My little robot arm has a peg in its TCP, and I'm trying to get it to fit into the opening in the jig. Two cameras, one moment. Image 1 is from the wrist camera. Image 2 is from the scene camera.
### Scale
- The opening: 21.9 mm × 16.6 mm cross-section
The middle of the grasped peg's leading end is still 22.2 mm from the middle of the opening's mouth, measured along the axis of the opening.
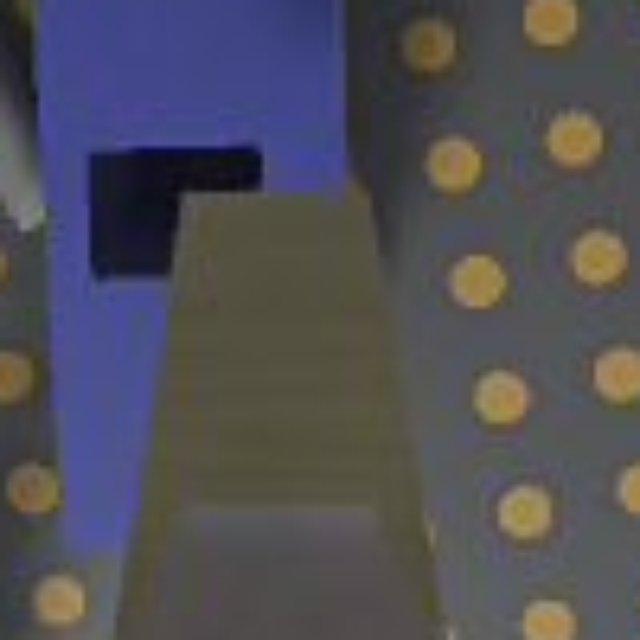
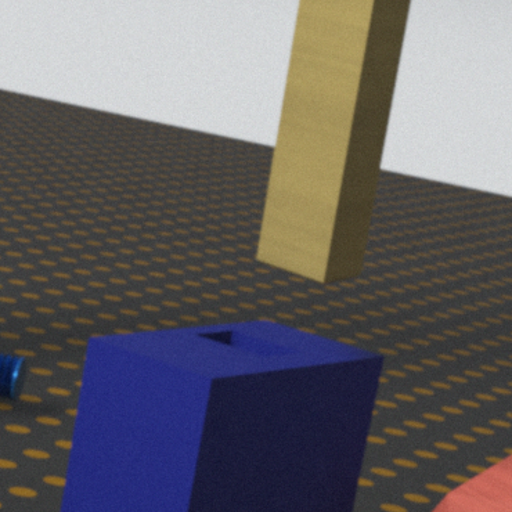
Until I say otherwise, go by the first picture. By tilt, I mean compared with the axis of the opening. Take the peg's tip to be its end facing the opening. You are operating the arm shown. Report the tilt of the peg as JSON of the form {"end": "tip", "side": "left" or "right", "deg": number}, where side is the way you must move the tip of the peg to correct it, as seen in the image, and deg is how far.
{"end": "tip", "side": "right", "deg": 3}
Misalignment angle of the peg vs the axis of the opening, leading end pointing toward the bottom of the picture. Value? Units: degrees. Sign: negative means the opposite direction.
-5
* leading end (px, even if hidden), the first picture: (276, 252)
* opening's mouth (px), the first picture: (175, 212)
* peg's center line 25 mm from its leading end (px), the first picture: (277, 331)
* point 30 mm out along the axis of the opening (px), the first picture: (149, 268)
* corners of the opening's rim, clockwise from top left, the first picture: (84, 150), (260, 144), (265, 275), (91, 280)
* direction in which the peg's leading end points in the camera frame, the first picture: [-0.01, -0.22, 0.98]
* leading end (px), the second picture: (307, 270)
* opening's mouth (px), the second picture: (248, 343)
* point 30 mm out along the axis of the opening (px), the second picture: (269, 226)
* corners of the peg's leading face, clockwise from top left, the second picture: (260, 262), (294, 256), (355, 277), (322, 284)
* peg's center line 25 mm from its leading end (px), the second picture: (325, 170)
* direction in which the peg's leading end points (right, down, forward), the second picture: [-0.10, 0.93, 0.36]
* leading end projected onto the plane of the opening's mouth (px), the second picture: (291, 357)
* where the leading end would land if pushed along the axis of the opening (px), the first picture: (284, 213)
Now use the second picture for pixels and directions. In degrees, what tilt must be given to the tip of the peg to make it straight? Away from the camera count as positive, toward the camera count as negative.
-6°
